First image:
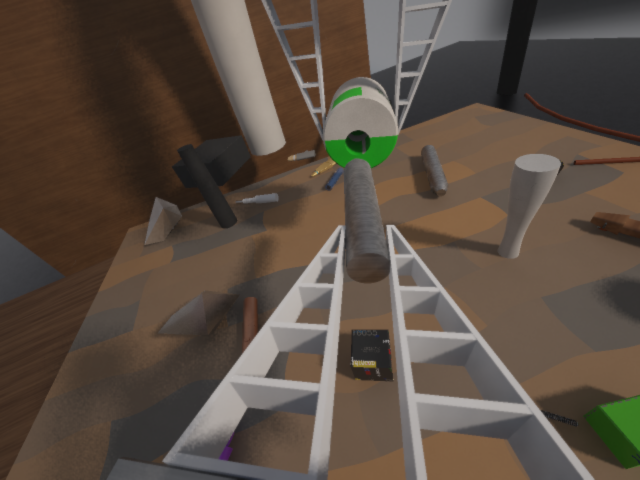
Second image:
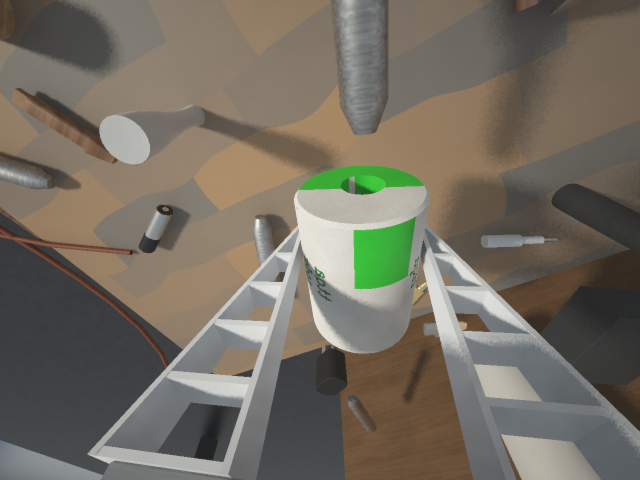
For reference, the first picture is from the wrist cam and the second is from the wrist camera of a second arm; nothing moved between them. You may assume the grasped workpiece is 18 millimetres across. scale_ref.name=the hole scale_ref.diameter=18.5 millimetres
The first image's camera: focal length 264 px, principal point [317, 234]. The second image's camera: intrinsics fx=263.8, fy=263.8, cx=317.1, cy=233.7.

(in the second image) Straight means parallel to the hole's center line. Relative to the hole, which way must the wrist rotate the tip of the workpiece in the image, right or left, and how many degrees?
Left, 3 degrees
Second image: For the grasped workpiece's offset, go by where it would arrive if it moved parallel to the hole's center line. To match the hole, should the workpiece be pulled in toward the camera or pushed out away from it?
Pulled in
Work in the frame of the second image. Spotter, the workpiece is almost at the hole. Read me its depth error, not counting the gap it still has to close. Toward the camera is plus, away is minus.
-8.3 mm
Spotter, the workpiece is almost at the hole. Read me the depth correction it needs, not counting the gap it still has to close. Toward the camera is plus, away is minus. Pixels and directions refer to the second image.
+8.3 mm
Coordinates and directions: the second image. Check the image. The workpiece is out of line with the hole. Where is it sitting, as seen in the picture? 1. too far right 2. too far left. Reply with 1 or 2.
1
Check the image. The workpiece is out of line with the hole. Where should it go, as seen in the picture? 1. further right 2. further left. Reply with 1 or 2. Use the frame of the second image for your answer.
2
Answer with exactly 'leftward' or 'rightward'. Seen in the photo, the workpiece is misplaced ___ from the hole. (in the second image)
rightward
